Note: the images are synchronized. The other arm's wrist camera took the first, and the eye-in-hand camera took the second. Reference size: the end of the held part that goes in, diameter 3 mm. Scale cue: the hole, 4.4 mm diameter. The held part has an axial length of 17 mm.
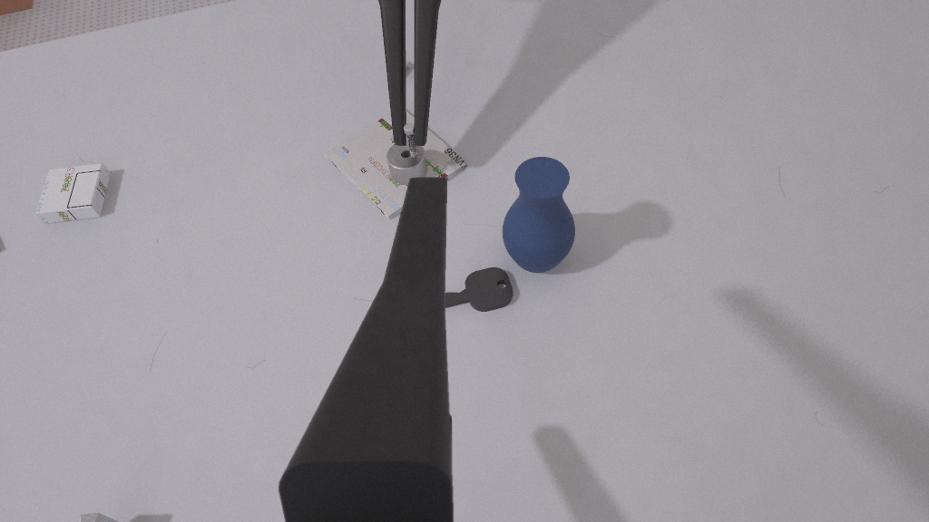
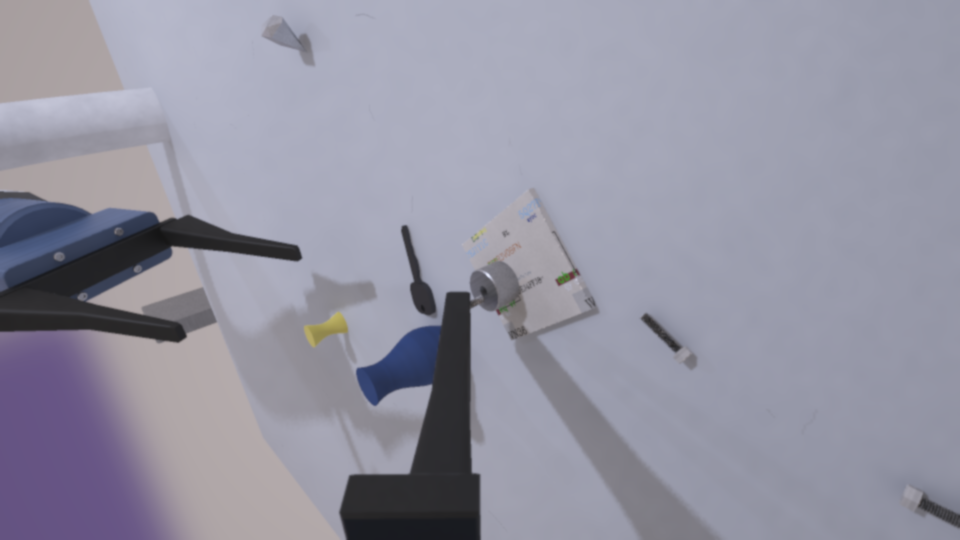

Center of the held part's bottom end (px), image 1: (414, 155)
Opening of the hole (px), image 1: (405, 154)
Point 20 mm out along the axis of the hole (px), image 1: (399, 122)
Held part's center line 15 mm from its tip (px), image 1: (409, 130)
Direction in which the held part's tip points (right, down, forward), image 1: [0.07, 0.59, 0.81]
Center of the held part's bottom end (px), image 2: (481, 298)
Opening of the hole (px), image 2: (483, 291)
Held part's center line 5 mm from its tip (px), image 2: (472, 303)
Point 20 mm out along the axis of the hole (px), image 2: (443, 310)
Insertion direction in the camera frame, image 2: [0.75, -0.33, 0.57]
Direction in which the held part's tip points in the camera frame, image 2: [0.72, -0.34, 0.61]
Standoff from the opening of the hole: 0.2 mm
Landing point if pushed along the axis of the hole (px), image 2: (482, 298)
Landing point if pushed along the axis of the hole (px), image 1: (414, 155)
